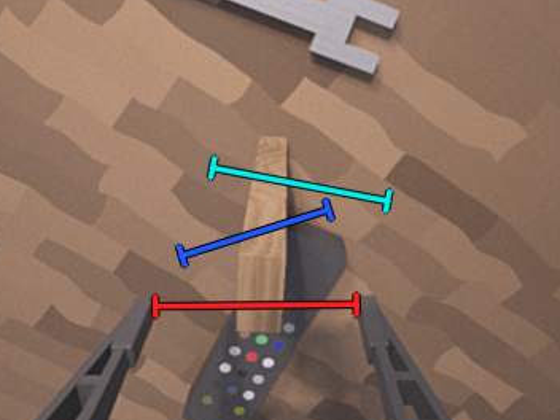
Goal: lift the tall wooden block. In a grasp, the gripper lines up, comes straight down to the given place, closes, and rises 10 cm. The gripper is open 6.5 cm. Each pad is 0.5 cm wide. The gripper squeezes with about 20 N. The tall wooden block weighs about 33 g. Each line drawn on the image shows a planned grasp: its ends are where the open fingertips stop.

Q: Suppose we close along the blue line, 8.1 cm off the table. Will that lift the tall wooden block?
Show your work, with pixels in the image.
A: Open fingertips: (181, 255) and (328, 209)
Way in: clear.
The fingers overlap it by 3.7 cm from their tips.
Width at the pads: 1.8 cm
Once gripped, the pads press on it head-on.
Weight: about 33 g
Center of mass: (267, 208), 0.2 cm horizontally from the middle of where it's gripped
The pads can hold that.
Answer: Yes
